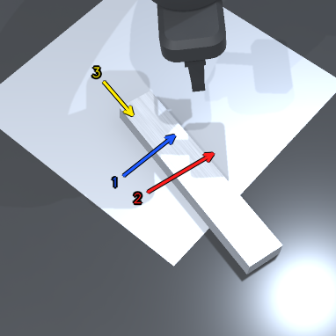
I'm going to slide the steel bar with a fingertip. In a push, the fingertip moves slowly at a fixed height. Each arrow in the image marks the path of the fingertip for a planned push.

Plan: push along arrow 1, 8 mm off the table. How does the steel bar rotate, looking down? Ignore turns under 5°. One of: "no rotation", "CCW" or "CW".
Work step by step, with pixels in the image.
The push goes from [124, 175] to [173, 136].
In the image, it goes mostly right.
The center of mass is at [196, 177].
The push's line passes above the center of mass.
Pushing right, above the center of mass, turns it clockwise.
Answer: CW
